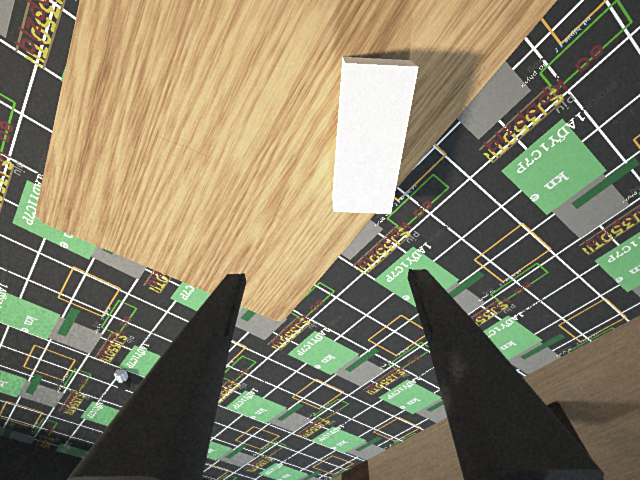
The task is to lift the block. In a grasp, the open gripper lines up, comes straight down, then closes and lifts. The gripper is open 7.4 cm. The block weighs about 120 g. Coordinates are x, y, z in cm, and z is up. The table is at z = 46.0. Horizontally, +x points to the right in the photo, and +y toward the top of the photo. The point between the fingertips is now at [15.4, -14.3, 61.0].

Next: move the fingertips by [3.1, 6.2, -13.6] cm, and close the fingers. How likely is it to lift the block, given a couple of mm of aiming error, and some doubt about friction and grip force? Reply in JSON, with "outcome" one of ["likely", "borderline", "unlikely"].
{"outcome": "likely"}
